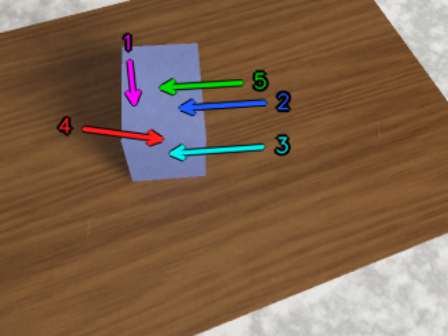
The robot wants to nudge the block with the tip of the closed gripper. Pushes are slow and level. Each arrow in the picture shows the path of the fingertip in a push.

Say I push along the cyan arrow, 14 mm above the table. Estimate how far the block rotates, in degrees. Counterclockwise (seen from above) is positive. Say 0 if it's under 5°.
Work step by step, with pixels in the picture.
The push goes from (262, 147) to (172, 153).
In the picture, it goes mostly left.
The center of mass is at (164, 113). Projected to the push's height, it's at (165, 120).
The push's line passes below the center of mass.
Pushing left, below the center of mass, turns it clockwise.
Answer: -42
